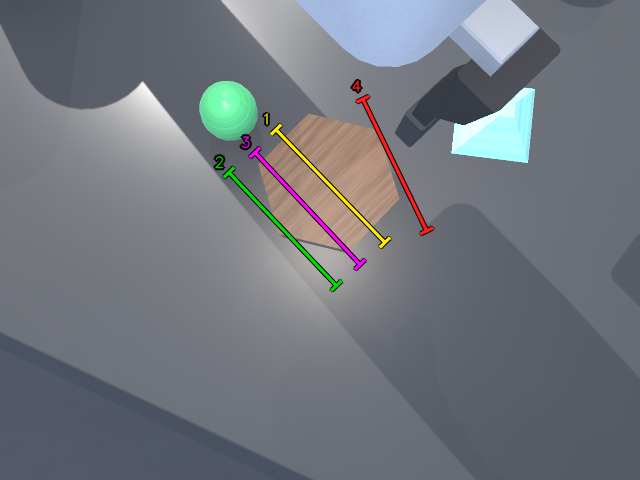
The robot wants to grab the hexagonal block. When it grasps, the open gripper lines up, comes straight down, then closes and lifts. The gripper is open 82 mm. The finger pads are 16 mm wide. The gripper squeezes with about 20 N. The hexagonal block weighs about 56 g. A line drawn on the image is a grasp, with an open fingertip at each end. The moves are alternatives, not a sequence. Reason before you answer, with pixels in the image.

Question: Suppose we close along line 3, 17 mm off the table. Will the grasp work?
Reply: Open fingertips: (254, 152) and (360, 264)
Way in: clear.
The fingers overlap it by 10 mm from their tips.
Width at the pads: 63 mm
Once gripped, the pads press on it head-on.
Weight: about 56 g
Center of mass: (328, 187), 17 mm horizontally from the middle of where it's gripped
The pads can hold that.
Answer: Yes.

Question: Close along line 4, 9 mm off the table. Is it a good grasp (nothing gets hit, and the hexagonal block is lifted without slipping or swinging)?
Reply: Open fingertips: (362, 99) and (426, 230)
Way in: clear.
The fingers overlap it by 18 mm from their tips.
They meet a corner or a slope.
That's too steep for friction to hold.
Answer: No

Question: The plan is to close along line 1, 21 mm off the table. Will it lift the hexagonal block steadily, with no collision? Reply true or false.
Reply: Open fingertips: (276, 129) and (384, 242)
Way in: clear.
The fingers overlap it by 6 mm from their tips.
Width at the pads: 63 mm
Once gripped, the pads press on it head-on.
Weight: about 56 g
Center of mass: (328, 187), 0 mm horizontally from the middle of where it's gripped
The pads can hold that.
Answer: true
